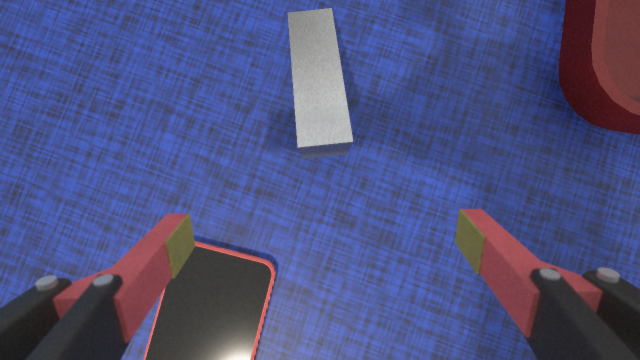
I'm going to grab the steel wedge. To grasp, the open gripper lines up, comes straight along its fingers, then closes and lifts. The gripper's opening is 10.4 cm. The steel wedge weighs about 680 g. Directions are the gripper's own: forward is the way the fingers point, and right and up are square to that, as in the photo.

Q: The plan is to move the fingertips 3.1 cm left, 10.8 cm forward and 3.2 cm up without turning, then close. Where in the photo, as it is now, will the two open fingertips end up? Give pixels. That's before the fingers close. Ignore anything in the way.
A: [194, 107] and [354, 104]

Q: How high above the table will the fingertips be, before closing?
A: 2.4 cm

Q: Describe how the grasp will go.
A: It's held firmly, and lifts cleanly.
